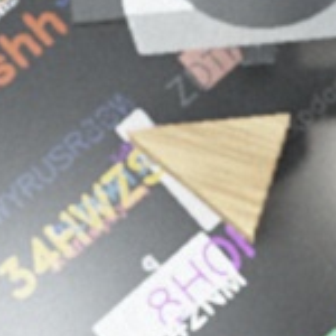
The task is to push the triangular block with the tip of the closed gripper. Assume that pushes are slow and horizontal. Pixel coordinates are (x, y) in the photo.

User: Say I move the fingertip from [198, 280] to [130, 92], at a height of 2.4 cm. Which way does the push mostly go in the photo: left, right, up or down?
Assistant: up

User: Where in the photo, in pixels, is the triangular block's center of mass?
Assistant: [222, 166]

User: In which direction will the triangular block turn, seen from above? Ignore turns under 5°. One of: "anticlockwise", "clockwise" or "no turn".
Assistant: clockwise
